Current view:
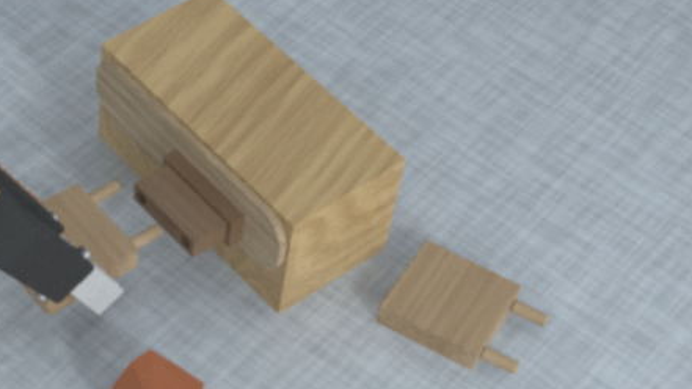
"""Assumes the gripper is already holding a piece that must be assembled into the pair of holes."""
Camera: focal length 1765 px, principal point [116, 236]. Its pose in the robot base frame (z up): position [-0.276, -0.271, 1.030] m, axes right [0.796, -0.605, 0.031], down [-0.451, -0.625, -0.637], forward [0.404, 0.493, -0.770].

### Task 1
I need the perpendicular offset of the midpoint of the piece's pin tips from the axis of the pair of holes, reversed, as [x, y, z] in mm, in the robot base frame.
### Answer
[0.0, -11.2, 4.2]
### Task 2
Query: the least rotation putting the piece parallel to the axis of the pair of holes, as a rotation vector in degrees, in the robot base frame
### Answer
[0, 1, 1]
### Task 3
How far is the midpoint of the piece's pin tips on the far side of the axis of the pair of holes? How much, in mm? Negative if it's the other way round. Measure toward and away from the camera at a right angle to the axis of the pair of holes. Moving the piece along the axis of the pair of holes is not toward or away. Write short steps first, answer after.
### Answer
Tip at [138, 206], pair of holes at [163, 220]
Gap along the axis ≈ 0.5 mm
Pushed straight in, it lands at [139, 206]
Its miss has a component of 13.6 px farther from the camera
Scale that way ≈ 1.42 px/mm
Offset = 13.6 / 1.42 = 9.6 mm
=> +9.6
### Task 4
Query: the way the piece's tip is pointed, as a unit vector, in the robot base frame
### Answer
[1.00, -0.02, 0.02]
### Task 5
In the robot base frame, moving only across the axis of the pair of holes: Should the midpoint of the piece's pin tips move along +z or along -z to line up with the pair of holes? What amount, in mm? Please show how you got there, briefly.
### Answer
Move down in the image ≈ 7.1 mm, along [0.00, -0.84, -0.54]
Move farther from the camera ≈ -9.6 mm, along [0.00, 0.54, -0.84]
z: 7.1 × -0.54 + -9.6 × -0.84 = 4.2 mm
=> +z, 4.2 mm
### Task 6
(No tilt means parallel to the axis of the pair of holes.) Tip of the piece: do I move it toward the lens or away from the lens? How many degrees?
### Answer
Away from the lens, 2°
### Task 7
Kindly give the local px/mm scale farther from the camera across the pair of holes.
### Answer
1.4
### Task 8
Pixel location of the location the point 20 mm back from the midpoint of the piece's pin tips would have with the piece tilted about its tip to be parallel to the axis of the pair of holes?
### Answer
[85, 236]
